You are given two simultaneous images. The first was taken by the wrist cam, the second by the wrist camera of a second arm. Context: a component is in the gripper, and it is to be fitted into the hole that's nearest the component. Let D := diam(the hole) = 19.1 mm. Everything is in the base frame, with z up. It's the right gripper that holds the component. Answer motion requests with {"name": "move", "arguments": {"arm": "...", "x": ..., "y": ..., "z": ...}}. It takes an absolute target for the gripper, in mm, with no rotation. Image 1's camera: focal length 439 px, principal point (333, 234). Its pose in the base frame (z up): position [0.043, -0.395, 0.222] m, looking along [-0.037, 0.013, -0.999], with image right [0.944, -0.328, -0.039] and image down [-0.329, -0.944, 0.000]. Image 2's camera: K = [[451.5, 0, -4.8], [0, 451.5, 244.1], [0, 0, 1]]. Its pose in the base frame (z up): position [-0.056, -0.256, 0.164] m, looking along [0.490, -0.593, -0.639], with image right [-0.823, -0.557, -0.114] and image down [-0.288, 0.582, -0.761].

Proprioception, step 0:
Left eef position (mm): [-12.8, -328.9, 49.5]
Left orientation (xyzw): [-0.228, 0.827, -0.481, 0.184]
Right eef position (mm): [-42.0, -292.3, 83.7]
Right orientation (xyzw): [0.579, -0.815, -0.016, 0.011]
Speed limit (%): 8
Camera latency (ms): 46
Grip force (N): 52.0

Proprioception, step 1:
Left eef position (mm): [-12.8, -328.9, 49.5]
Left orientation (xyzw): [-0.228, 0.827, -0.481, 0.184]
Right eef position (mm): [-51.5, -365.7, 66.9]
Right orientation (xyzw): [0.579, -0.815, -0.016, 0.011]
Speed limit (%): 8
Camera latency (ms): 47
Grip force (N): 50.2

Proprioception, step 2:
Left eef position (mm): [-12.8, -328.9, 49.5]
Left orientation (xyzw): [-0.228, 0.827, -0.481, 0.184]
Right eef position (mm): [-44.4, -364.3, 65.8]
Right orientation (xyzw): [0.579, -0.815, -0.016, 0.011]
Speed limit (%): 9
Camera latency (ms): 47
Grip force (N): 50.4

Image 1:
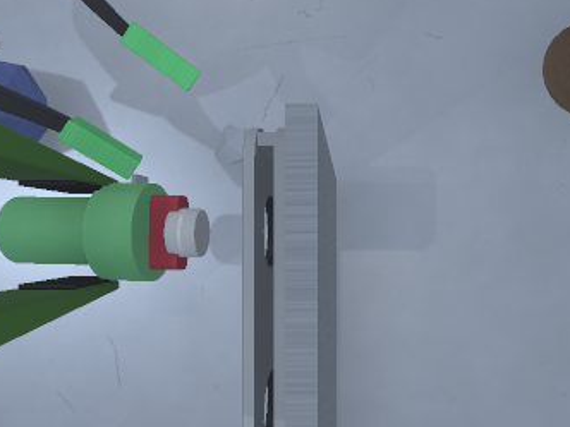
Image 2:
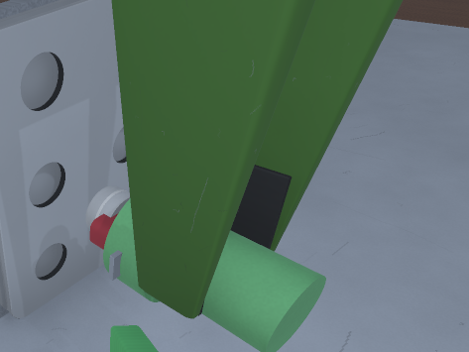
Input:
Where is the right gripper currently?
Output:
[-44.4, -364.3, 65.8]

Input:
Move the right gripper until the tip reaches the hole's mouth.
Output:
{"name": "move", "arguments": {"arm": "right", "x": -17.5, "y": -373.3, "z": 62.5}}
